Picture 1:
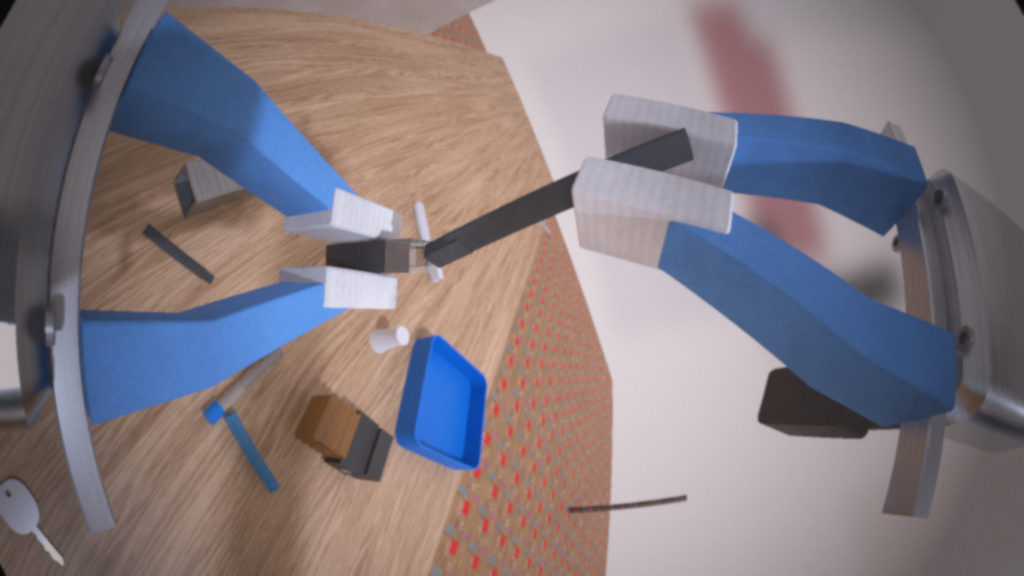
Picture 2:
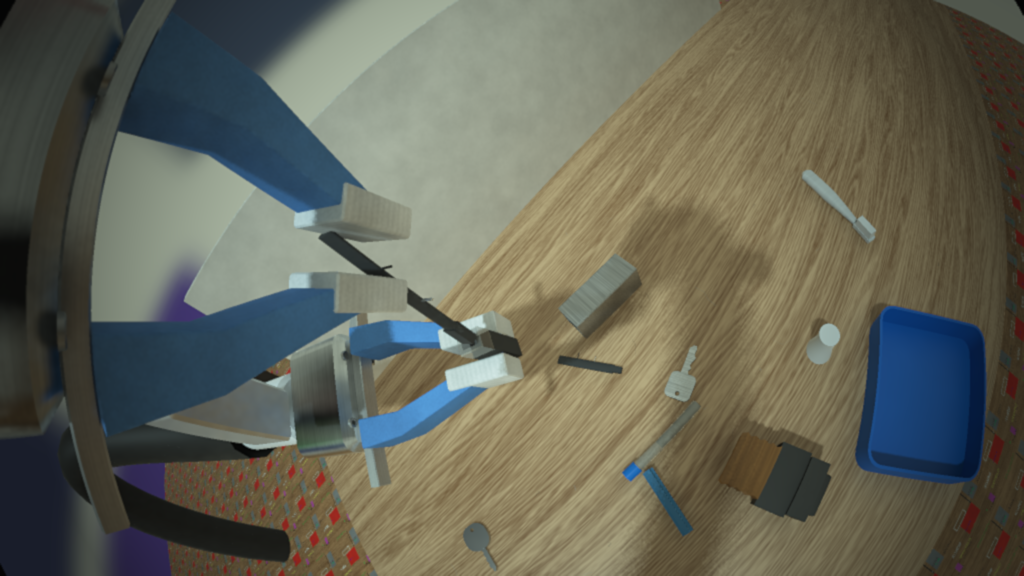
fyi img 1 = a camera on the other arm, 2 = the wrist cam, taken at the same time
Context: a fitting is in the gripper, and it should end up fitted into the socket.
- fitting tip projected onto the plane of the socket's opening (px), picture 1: [427, 257]
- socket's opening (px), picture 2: [468, 341]
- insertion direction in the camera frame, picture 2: [0.44, 0.24, 0.87]
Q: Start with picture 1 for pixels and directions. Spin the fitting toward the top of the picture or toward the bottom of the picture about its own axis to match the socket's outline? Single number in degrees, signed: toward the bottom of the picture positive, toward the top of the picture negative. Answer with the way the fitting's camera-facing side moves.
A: 26.7
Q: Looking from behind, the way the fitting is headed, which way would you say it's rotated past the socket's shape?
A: Clockwise.
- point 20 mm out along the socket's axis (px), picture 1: [498, 255]
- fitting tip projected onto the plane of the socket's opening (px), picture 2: [471, 340]
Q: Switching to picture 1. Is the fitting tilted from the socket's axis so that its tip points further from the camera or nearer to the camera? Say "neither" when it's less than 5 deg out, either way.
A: neither
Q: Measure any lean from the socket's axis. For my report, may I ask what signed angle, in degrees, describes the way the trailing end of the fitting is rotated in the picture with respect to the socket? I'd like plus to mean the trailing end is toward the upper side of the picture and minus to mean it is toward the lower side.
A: +20.5°
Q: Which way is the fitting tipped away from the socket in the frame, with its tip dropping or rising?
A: dropping
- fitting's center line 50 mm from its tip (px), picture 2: [359, 260]
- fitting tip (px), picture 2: [469, 339]
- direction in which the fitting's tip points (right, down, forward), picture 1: [-0.85, 0.31, 0.42]
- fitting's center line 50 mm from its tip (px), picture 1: [629, 167]
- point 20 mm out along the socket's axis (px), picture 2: [434, 332]
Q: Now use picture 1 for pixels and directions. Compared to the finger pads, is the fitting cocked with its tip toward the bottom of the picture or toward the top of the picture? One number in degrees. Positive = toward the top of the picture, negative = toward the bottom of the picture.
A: -28.7
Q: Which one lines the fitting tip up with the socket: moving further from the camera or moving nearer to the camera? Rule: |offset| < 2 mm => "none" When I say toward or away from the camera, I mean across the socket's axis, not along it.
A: none
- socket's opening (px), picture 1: [424, 256]
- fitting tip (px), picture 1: [431, 256]
